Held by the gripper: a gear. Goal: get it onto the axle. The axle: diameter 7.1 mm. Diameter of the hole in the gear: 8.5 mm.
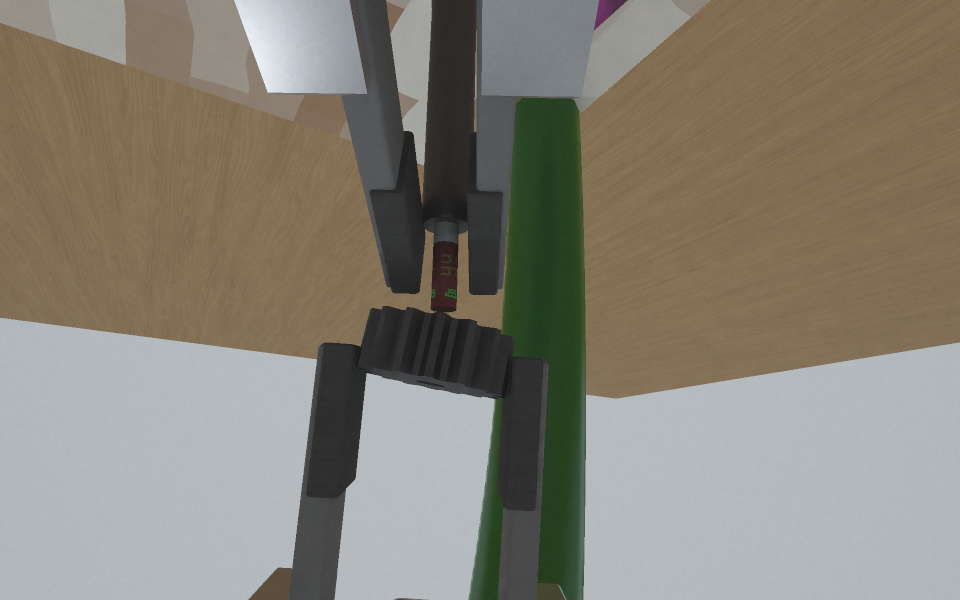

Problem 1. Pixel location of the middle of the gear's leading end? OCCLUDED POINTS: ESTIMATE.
(442, 328)
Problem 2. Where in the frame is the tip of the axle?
(443, 309)
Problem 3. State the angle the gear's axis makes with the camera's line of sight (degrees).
80°
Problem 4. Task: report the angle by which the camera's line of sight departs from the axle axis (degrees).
77°
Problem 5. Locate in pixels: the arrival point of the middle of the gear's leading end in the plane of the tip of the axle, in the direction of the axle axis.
(443, 311)
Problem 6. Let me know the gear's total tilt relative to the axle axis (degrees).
10°
